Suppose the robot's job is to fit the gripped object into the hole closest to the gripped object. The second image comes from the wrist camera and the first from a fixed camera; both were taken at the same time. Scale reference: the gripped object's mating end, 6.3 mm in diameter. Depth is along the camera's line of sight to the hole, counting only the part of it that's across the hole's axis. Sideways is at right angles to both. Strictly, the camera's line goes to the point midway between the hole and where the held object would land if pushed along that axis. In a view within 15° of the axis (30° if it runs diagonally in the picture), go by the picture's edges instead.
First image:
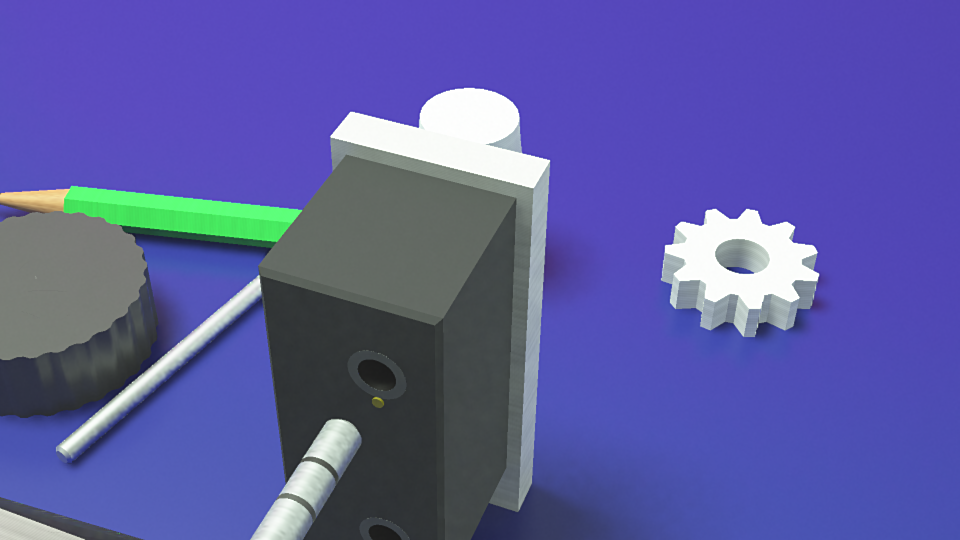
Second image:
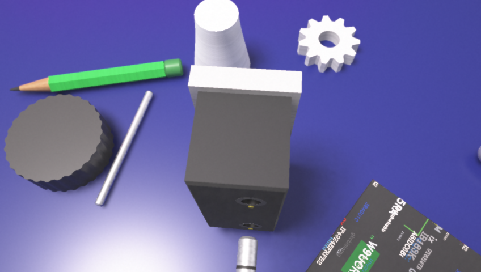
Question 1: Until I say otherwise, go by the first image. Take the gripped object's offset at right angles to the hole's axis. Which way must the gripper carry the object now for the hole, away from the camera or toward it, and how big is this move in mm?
Toward the camera, 1 mm.

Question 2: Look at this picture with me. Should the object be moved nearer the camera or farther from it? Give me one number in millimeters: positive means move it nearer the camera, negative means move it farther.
+1 mm
